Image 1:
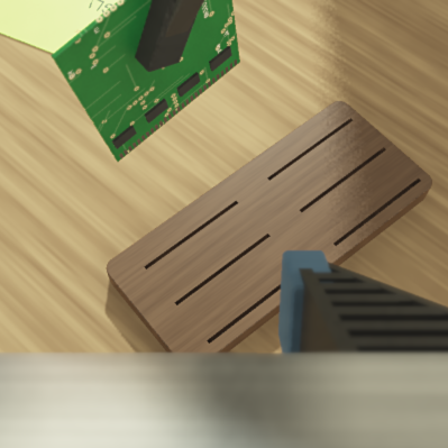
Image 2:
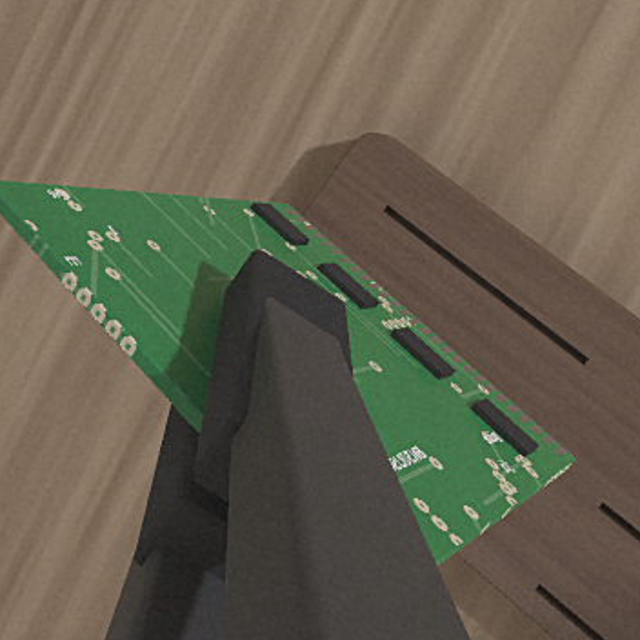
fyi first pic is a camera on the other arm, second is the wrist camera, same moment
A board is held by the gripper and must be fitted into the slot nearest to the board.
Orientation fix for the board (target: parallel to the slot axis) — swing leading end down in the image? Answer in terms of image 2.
No
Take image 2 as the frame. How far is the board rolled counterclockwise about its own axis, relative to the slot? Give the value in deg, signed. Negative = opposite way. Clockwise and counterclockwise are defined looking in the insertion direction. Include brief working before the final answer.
Across its leading end, its midline runs from (289, 210) to (568, 459)
Matched to the slot, that would run from (288, 211) to (568, 457)
So it's rolled about 0°
Final answer: 0
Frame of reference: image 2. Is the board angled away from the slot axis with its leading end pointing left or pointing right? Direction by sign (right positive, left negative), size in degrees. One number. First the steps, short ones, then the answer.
Leading end at (416, 324)
50 mm back along its center line: (249, 352)
If it were straight, that would be at (340, 387)
The difference has a component of 94.1 px left
At about 9.12 px/mm, that's 94.1 / 9.12 = 10.3 mm
Its tail end leans asin(10.3 / 50) = 12° that way, so its leading end points right
Final answer: +12
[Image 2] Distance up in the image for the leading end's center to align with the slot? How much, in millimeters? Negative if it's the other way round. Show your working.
Leading end at (416, 324), slot at (482, 282)
Gap along the axis ≈ 94.0 mm
Pushed straight in, it lands at (480, 271)
Its miss has a component of 11.0 px up in the image
Scale that way ≈ 4.37 px/mm
Offset = 11.0 / 4.37 = 2.5 mm
Final answer: -2.5
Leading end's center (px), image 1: (177, 110)
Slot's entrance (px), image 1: (192, 234)
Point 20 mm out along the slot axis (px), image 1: (190, 213)
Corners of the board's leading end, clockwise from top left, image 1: (117, 157), (235, 61), (238, 63), (119, 161)
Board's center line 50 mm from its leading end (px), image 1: (150, 29)
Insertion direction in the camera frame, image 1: [0.06, 0.42, 0.91]
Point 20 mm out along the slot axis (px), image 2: (472, 291)
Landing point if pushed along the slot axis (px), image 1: (186, 233)
